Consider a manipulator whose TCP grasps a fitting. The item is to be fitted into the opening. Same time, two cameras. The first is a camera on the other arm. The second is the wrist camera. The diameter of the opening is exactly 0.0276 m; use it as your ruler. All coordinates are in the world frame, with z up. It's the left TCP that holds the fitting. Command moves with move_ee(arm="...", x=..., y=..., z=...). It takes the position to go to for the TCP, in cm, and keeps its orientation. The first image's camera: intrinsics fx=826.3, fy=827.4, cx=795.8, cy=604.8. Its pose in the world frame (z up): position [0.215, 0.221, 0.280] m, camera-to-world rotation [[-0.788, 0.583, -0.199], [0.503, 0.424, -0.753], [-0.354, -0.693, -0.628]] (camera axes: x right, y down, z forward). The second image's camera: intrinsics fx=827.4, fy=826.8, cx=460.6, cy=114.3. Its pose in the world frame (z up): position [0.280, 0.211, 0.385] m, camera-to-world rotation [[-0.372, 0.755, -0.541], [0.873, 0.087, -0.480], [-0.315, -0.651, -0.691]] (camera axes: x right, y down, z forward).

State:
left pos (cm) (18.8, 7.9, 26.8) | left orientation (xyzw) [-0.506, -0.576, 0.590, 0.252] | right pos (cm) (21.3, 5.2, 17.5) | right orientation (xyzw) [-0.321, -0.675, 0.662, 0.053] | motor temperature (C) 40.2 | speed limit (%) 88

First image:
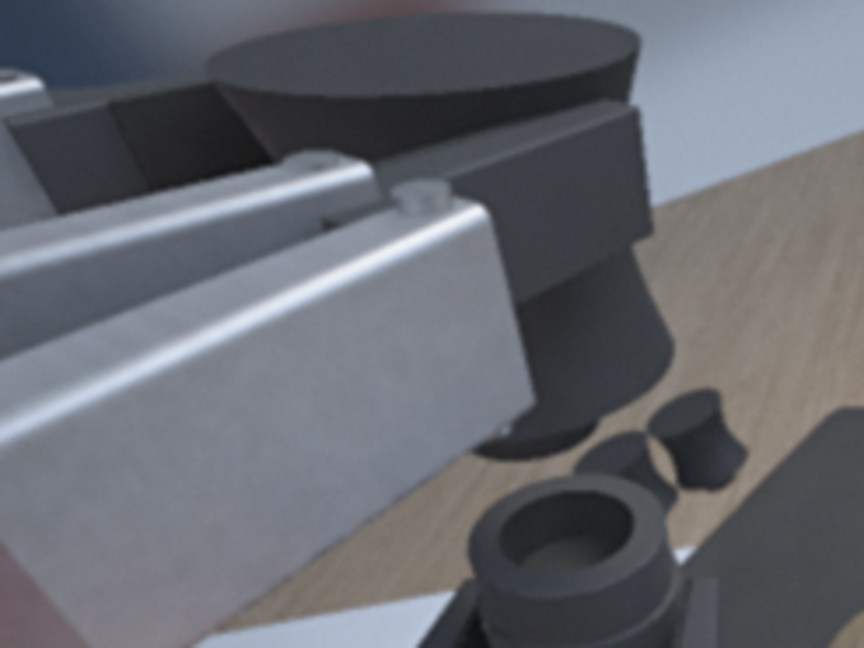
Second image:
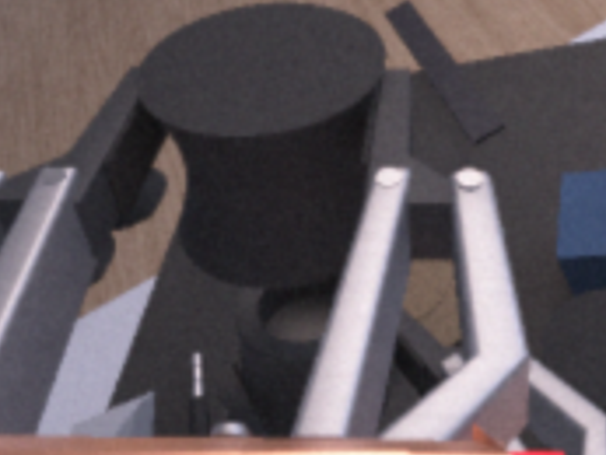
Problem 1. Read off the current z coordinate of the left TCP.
26.8

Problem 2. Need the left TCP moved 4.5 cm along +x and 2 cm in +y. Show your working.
Now at (18.8, 7.9, 26.8)
Move by (4.5, 2.0, 0.0)
x: 18.8 + 4.5 = 23.3
y: 7.9 + 2.0 = 9.9
z: 26.8 + 0.0 = 26.8
So: move_ee(arm="left", x=23.3, y=9.9, z=26.8)
